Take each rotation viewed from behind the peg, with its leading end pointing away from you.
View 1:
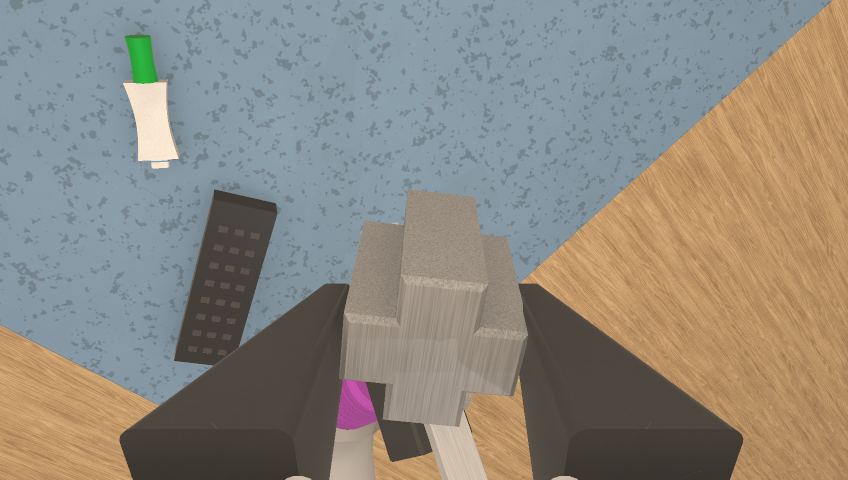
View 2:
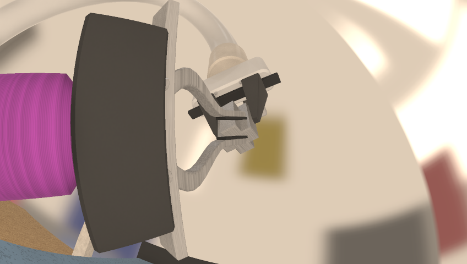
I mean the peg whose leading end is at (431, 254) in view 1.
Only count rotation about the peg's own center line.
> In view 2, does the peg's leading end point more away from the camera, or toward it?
toward

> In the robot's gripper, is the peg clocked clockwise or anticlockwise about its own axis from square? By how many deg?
clockwise, 7°
